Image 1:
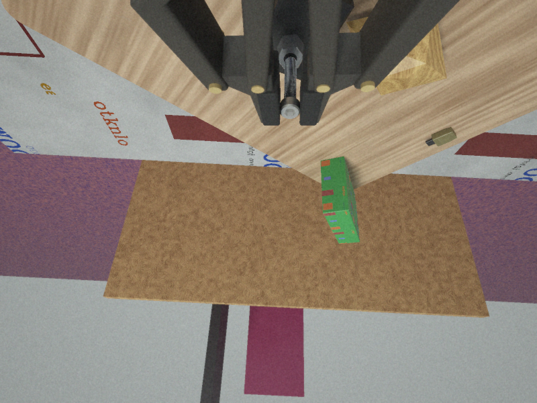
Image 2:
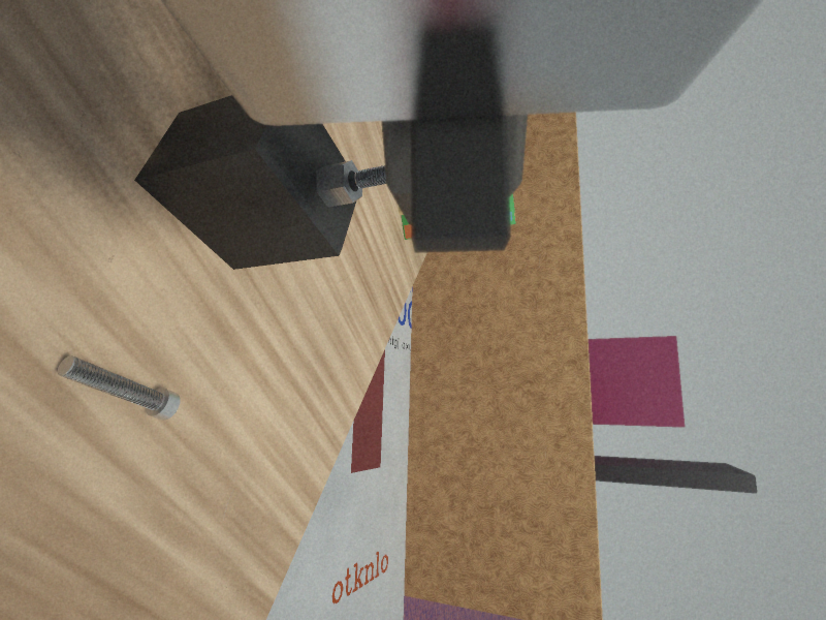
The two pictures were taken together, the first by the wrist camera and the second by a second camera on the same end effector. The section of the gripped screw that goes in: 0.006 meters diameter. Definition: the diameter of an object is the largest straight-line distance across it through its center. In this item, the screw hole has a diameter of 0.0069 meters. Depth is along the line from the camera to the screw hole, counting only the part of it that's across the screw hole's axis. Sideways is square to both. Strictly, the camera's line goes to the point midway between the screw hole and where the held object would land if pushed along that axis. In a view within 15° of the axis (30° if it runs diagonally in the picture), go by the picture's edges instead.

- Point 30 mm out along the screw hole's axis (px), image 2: [438, 164]
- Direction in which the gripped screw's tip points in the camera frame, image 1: [0.04, -0.89, 0.46]
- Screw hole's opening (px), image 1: [290, 59]
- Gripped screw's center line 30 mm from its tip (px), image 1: [290, 104]
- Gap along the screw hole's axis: 2.0 mm
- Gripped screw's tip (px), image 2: [358, 179]
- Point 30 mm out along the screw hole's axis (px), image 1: [289, 101]
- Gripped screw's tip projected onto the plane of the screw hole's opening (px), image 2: [353, 181]
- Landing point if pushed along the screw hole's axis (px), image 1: [290, 59]
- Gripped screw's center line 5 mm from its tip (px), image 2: [372, 177]
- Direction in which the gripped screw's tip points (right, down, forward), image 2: [-0.91, 0.06, 0.40]
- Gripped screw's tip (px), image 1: [290, 61]
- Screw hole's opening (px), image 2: [353, 181]
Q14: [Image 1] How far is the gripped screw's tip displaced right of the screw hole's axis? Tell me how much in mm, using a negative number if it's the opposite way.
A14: +0.1
